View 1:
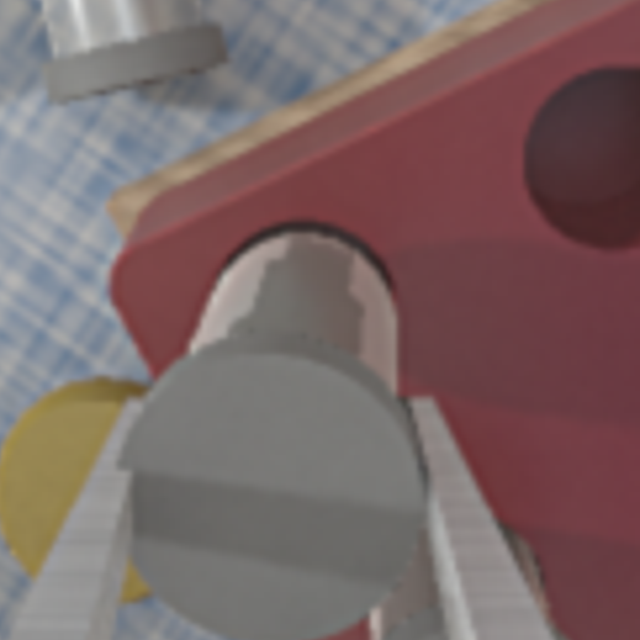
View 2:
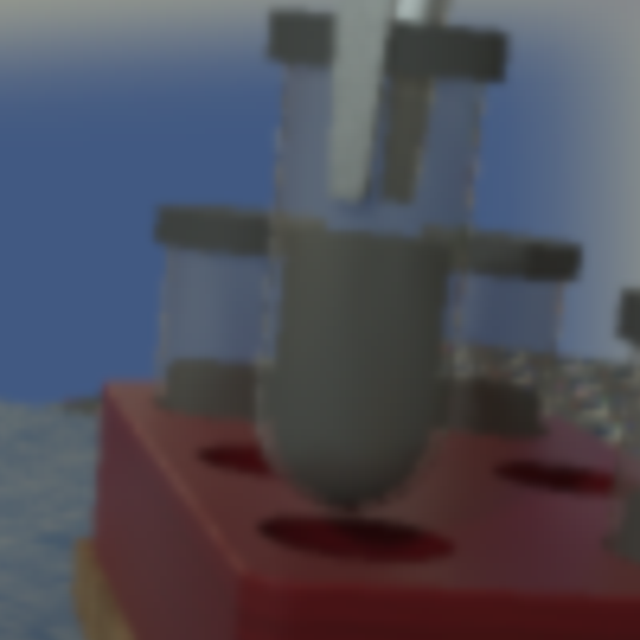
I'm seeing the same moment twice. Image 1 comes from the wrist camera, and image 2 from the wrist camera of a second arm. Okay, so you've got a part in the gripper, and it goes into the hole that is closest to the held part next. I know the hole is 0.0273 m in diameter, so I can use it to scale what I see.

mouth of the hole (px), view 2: (356,537)
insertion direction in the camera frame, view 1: [0.04, -0.18, 0.98]
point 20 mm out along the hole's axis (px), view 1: (301,355)
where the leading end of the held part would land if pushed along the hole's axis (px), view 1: (307,293)
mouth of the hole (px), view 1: (304,309)
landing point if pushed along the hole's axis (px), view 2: (340,534)
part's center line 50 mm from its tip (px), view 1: (279,440)
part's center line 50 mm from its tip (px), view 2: (379,136)
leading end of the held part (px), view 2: (343,505)
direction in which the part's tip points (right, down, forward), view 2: [-0.09, 0.93, 0.35]
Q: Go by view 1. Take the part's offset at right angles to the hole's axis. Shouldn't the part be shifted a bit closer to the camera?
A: No
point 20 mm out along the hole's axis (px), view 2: (372,392)
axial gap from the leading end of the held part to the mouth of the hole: 0.0039 m
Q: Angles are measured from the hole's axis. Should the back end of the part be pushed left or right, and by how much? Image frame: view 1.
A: Right, 2.5°
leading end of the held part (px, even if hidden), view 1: (307,302)
